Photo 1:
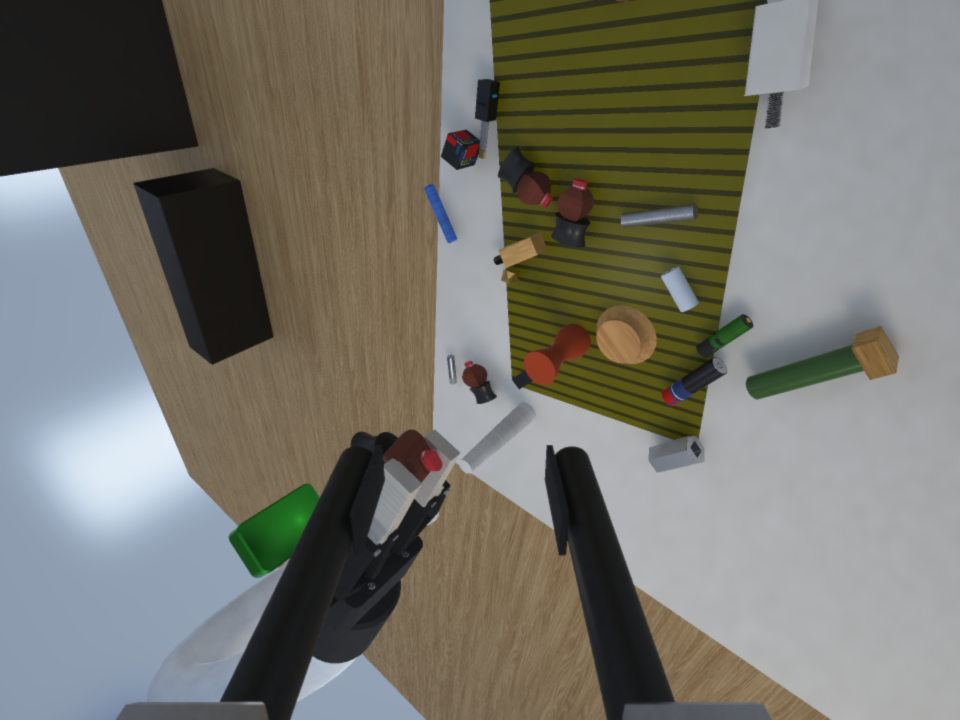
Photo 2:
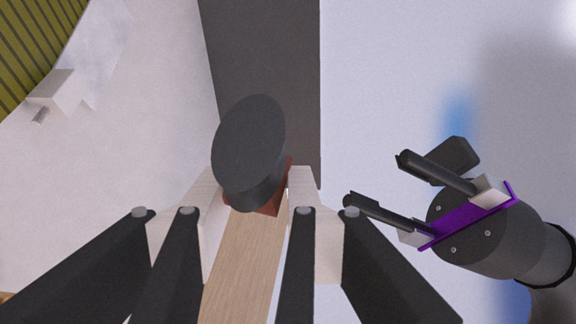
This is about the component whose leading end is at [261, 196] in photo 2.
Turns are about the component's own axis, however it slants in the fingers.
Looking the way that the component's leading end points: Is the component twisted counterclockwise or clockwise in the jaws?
clockwise
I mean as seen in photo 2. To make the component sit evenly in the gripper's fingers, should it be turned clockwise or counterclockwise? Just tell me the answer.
counterclockwise
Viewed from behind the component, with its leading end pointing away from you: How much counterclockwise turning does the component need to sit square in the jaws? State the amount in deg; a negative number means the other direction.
14
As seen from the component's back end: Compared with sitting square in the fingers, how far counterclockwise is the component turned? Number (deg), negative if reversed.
-14
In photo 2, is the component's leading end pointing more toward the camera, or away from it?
away
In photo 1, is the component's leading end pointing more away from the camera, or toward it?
toward
